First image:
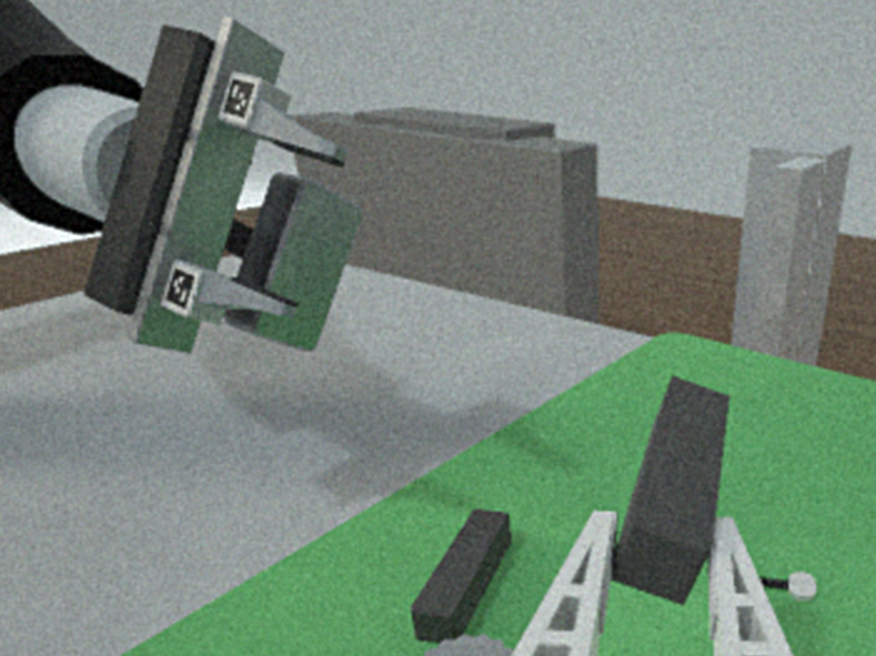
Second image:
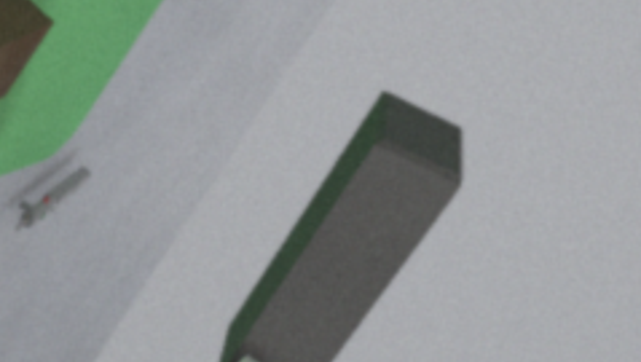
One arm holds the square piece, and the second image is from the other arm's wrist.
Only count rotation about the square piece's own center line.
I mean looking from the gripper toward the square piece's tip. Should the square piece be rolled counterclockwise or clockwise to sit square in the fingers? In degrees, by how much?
counterclockwise, 16°

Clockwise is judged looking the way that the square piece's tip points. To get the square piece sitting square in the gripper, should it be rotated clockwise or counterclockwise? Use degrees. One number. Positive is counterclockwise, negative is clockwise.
+16

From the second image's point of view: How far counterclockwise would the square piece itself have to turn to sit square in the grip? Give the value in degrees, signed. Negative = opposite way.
-16

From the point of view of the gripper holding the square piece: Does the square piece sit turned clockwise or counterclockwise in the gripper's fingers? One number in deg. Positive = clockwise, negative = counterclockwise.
+16
